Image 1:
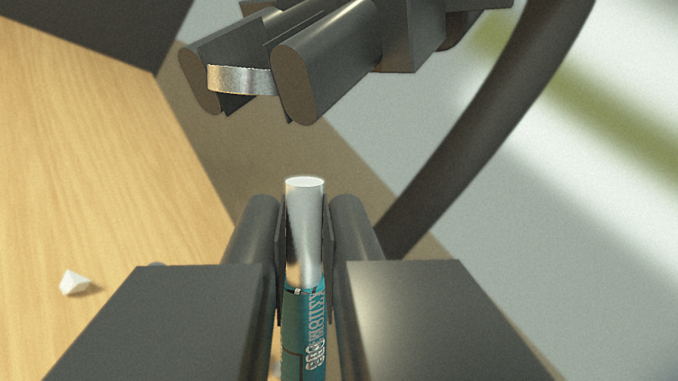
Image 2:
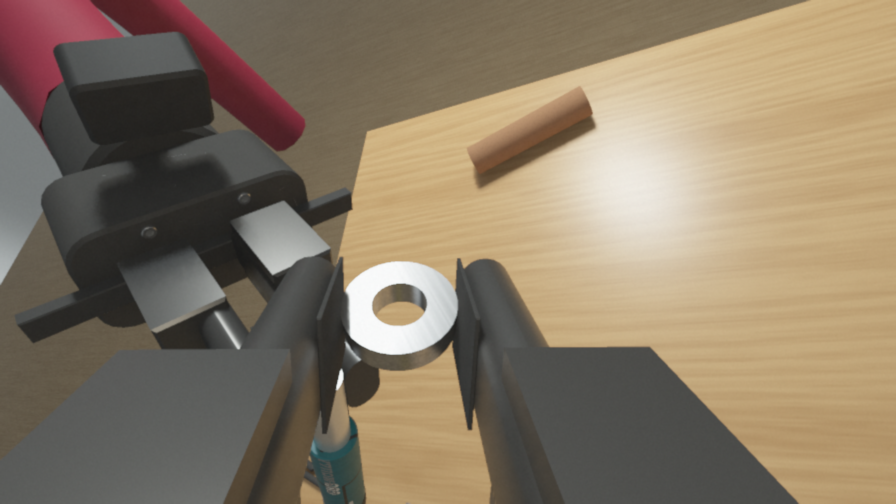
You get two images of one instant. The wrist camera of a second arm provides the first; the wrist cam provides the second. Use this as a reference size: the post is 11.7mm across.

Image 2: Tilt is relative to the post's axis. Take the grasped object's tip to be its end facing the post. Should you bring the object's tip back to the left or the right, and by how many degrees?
The left, 3°
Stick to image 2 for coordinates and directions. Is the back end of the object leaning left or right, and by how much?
Left, 3°
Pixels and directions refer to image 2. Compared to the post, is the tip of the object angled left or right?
Right.
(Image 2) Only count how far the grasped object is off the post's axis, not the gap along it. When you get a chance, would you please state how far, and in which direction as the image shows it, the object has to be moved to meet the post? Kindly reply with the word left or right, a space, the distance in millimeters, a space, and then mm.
left 21.1 mm
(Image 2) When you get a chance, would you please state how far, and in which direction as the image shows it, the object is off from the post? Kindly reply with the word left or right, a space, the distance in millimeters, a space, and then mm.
right 21.1 mm
